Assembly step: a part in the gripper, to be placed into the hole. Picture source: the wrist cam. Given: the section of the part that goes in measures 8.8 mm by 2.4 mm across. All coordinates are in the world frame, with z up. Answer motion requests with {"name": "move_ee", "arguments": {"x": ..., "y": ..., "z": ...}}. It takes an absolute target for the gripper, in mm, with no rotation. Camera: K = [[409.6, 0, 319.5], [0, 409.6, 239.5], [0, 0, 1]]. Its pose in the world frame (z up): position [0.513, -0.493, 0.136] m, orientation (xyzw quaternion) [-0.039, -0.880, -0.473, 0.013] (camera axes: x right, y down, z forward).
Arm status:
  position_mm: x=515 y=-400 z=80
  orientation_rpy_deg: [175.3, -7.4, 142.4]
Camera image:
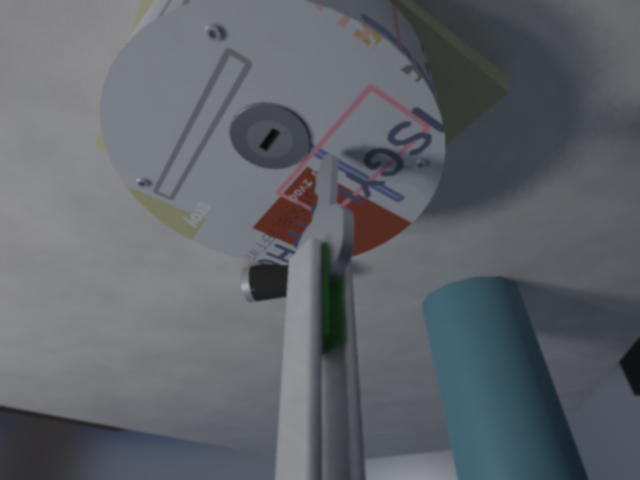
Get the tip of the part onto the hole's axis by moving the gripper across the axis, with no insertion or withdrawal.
{"name": "move_ee", "arguments": {"x": 533, "y": -405, "z": 78}}
